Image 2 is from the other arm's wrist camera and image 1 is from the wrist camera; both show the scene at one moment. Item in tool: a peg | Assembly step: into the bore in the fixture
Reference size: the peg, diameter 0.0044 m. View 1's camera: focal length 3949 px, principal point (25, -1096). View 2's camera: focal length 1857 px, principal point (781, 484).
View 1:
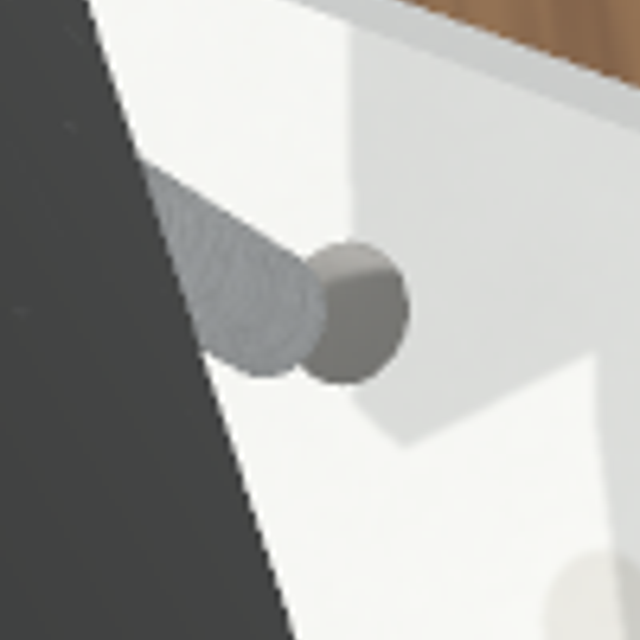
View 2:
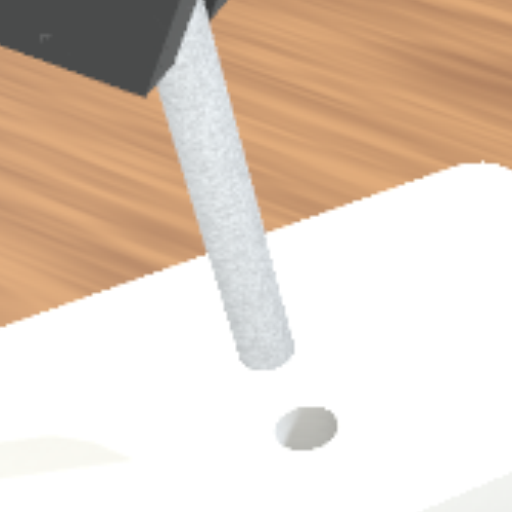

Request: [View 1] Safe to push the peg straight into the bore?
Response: No. Shift the peg 1.2 mm toward the top of the picture and 1.4 mm further from the camera. Then guide it straight in.
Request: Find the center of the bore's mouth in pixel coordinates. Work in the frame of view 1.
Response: (345, 312)
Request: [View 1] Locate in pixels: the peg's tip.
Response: (267, 313)
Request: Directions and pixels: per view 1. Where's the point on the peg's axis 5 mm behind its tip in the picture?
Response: (211, 279)
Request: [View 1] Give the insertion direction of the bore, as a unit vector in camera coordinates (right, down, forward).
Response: [0.47, 0.48, 0.74]
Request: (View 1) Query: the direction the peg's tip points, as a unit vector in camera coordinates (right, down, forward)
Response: [0.43, 0.50, 0.75]
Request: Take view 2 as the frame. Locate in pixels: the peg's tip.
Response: (266, 351)
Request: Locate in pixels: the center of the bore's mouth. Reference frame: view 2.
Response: (306, 427)
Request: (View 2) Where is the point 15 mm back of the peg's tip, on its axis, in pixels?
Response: (225, 206)
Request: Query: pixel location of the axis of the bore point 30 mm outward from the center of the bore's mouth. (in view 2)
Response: (236, 126)
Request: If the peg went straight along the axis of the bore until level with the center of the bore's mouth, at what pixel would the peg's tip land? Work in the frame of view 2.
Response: (284, 424)
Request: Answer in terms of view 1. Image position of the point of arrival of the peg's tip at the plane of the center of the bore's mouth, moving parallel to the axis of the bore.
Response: (362, 360)
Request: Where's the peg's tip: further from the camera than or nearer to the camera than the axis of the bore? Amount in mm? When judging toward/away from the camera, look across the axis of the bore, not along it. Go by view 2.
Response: 1.0 mm further
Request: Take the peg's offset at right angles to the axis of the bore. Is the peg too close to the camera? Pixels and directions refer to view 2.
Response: No.
